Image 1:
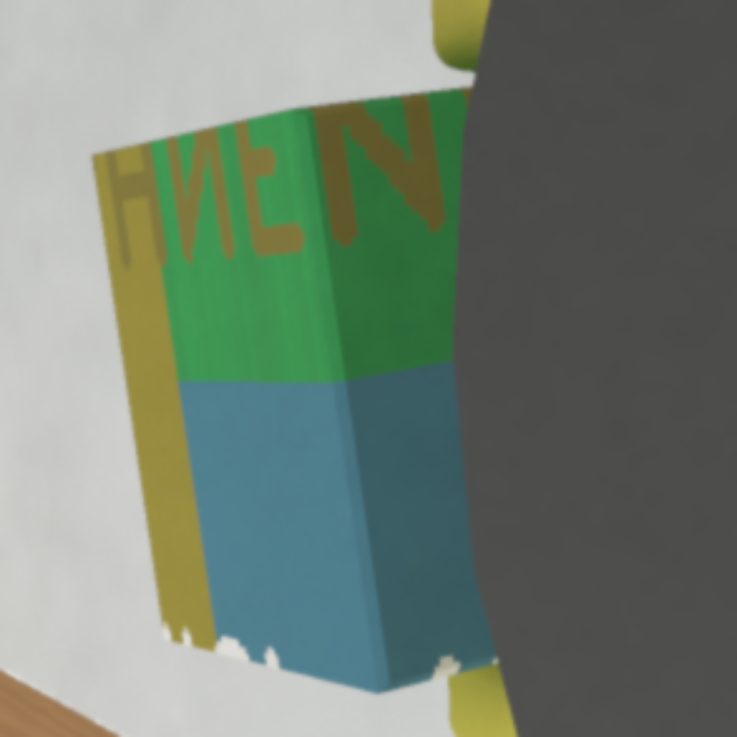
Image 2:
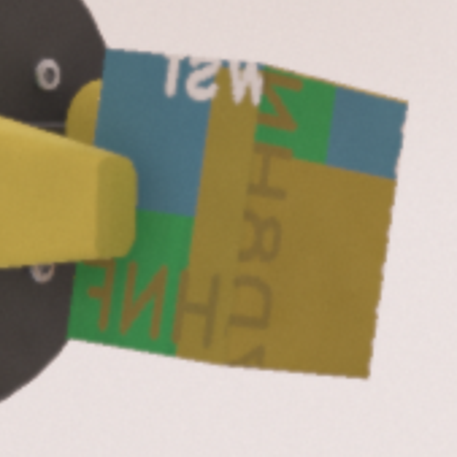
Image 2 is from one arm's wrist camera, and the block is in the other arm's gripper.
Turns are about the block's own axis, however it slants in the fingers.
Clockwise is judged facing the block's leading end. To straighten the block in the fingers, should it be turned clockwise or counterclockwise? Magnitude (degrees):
Counterclockwise, 8°

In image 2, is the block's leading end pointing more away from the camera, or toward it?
Toward
